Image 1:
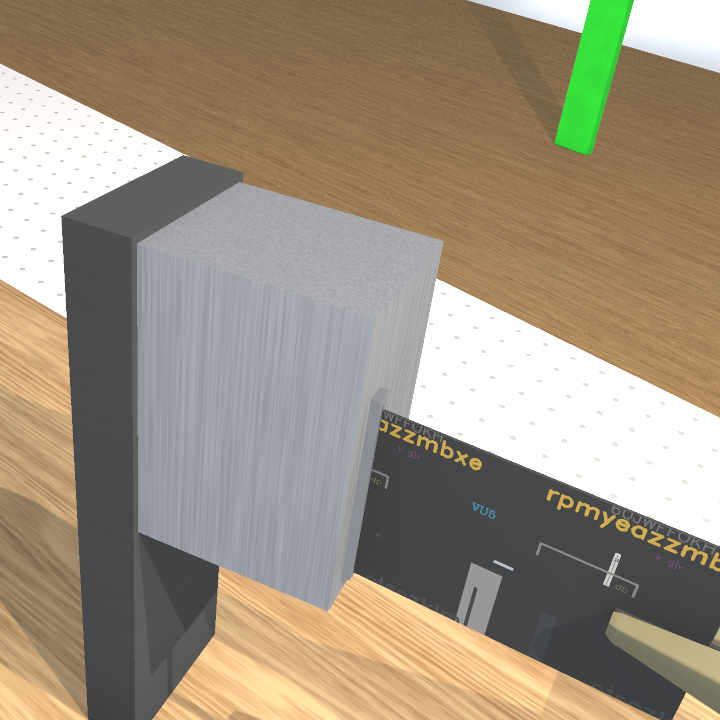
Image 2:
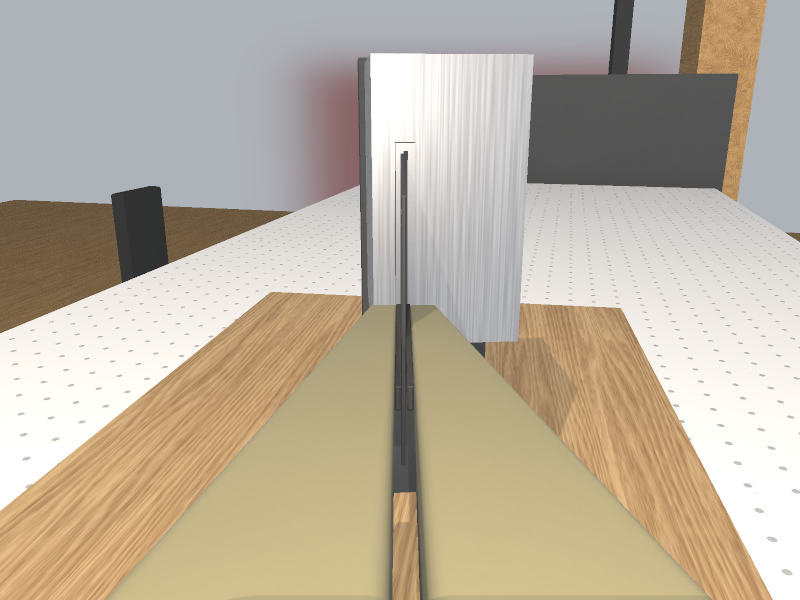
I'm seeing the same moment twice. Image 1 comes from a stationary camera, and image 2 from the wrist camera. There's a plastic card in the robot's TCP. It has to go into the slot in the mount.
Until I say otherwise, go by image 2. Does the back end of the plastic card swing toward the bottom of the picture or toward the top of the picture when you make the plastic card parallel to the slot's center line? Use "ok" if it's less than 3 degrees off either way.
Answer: ok
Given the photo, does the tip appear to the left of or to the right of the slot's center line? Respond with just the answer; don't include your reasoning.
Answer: left
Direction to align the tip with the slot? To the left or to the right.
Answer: right
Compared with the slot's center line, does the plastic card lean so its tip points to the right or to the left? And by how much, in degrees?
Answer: right, 5 degrees
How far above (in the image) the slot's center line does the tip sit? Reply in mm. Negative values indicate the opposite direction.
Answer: -0.6
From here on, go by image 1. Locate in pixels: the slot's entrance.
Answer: (368, 491)
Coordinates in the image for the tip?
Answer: (367, 495)
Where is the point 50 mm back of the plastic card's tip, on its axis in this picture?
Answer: (555, 579)
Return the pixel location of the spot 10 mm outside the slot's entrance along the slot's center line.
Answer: (404, 504)
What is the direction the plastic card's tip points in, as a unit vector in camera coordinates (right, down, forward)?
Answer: [-0.88, -0.35, 0.32]
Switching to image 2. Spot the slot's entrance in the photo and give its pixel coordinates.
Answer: (405, 239)
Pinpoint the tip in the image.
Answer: (402, 241)
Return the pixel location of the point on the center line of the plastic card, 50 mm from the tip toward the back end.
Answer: (402, 286)
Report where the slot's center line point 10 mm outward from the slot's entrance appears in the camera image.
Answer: (408, 246)
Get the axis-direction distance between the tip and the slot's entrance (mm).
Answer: 0.3 mm
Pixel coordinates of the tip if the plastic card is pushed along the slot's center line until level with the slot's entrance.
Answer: (402, 241)
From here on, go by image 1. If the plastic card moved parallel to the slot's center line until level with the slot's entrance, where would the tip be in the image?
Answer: (366, 495)
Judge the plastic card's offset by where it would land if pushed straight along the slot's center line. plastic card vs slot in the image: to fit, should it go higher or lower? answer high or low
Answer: high
